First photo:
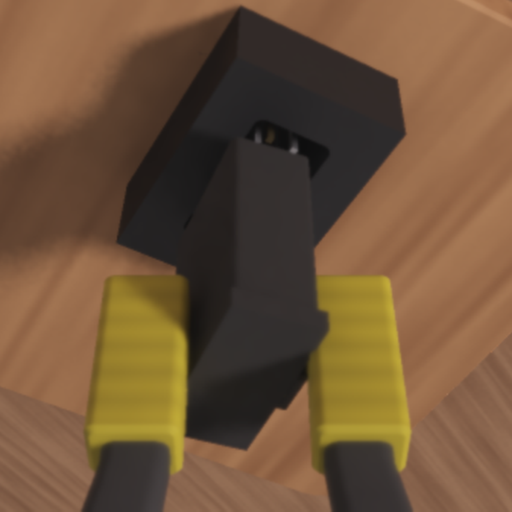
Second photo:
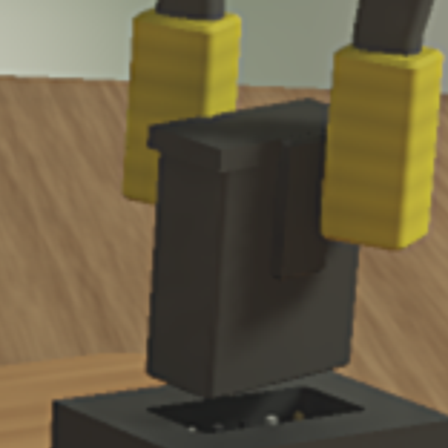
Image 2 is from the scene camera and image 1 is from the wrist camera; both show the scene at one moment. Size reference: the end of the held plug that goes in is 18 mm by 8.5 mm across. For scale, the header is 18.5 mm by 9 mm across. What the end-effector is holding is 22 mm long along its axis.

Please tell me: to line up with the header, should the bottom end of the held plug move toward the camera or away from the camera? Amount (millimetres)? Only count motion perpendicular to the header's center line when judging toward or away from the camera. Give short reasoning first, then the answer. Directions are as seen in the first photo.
The first photo: leading end at [240, 203], header at [254, 191]
The second photo: leading end at [248, 370], header at [256, 409]
Let g be the gap along the axis, d the offset away from the first photo's camera, and s the offset to the right in the first photo
s ≈ -1.5 mm
In the first photo it looks 1.3 mm out along the axis: 0.66 g + 0.75 d + 0.01 s = 1.3
In the second photo it looks 3.4 mm out along the axis: 0.96 g - 0.24 d - 0.11 s = 3.4
Solving: g = 3.1 mm, d = -1.0 mm
=> away, 1.0 mm
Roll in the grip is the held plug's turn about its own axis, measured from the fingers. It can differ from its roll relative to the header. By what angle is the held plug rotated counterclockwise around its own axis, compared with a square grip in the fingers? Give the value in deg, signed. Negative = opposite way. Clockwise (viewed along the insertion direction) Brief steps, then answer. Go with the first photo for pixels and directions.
Across its leading end, its midline runs from [203, 192] to [277, 213]
Square in the fingers, that would run from [200, 203] to [280, 203]
So it's rolled about 21° clockwise
=> -21
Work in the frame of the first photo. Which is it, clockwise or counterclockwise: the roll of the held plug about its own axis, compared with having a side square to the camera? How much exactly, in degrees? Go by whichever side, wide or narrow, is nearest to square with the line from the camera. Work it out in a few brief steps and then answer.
Across its leading end, its midline runs from [203, 192] to [277, 213]
Square to the camera, that would run from [200, 202] to [280, 203]
So it's rolled about 21° clockwise
=> clockwise, 21°
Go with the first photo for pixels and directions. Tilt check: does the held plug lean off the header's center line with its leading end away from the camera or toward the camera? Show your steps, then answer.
Leading end at [240, 203]
20 mm back along its center line: [239, 360]
If it were straight, that would be at [233, 352]
The difference has a component of 7.8 px away from the camera
At about 7.29 px/mm, that's 7.8 / 7.29 = 1.1 mm
Its back end leans asin(1.1 / 20) = 3° that way, so its leading end points toward the camera
=> toward
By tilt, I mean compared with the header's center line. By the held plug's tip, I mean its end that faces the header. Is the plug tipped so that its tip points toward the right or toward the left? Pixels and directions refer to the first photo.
Its tip points toward the left.
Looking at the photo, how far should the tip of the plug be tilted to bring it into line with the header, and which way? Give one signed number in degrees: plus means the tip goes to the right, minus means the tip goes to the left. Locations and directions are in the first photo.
2°
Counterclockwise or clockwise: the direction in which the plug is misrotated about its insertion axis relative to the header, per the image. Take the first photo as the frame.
counterclockwise
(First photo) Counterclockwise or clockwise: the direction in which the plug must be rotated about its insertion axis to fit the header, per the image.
clockwise
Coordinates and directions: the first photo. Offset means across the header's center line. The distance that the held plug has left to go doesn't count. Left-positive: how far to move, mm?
-1.5 mm
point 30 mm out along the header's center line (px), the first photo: [246, 424]
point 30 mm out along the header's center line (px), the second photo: [279, 72]
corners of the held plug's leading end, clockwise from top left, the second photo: [140, 375], [286, 340], [354, 366], [208, 402]
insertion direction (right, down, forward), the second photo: [-0.08, 0.96, 0.26]
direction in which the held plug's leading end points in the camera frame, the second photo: [-0.08, 0.94, 0.32]
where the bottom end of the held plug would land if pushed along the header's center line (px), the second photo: [246, 404]
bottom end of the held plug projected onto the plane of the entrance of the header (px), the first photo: [241, 184]
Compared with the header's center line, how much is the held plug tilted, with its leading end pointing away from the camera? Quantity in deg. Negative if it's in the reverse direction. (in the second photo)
4
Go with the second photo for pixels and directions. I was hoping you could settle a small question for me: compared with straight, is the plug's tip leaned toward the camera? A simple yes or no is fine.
No
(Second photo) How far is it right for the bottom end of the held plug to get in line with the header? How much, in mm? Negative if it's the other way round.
0.9
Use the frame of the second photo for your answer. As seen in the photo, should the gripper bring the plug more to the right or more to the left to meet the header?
It should bring it more to the right.
